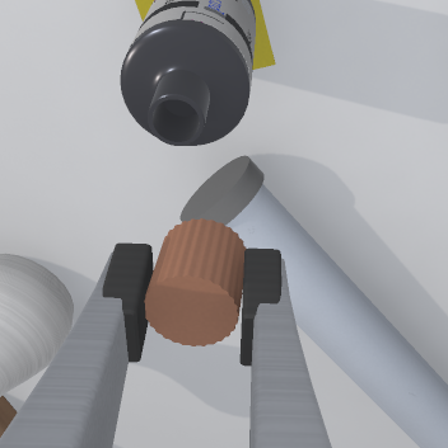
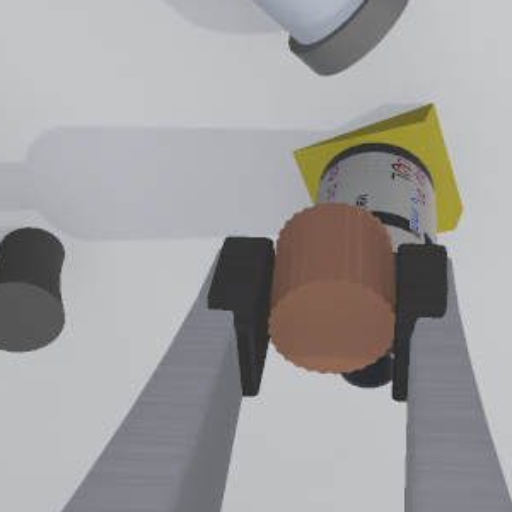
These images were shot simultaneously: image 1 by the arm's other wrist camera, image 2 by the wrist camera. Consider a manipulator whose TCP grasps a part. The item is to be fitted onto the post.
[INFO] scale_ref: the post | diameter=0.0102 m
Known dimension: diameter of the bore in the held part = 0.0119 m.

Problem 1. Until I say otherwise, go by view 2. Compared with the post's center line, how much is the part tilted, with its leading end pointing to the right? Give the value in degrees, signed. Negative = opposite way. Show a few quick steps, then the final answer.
Leading end at (334, 249)
10 mm back along its center line: (333, 293)
If it were straight, that would be at (330, 293)
The difference has a component of 3.6 px to the right
At about 7.23 px/mm, that's 3.6 / 7.23 = 0.5 mm
Its rear end leans asin(0.5 / 10) = 3° that way, so its leading end points to the left
So: -3
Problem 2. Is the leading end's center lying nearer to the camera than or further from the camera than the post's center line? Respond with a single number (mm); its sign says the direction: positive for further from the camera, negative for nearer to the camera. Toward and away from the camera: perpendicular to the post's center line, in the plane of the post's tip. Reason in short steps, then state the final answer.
View 2: leading end at (334, 249), post at (368, 368)
View 1: leading end at (204, 253), post at (176, 121)
Let g be the gap along the axis, d the offset away from view 2's camera, and s the offset to the right in view 2
s ≈ -6.6 mm
In view 2 it looks -17.3 mm out along the axis: 0.71 g + 0.7 d + 0.02 s = -17.3
In view 1 it looks 23.4 mm out along the axis: 0.46 g - 0.86 d + 0.2 s = 23.4
Solving: g = 2.7 mm, d = -27.3 mm
So: -27.3
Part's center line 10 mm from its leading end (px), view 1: (197, 286)
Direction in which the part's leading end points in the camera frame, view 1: [0.06, -0.59, 0.80]
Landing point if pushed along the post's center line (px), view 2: (335, 238)
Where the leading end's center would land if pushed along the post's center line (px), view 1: (206, 245)
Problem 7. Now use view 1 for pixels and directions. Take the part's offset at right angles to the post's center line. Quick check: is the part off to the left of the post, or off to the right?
It's off to the right.
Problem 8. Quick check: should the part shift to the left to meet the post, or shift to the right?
It should shift to the left.
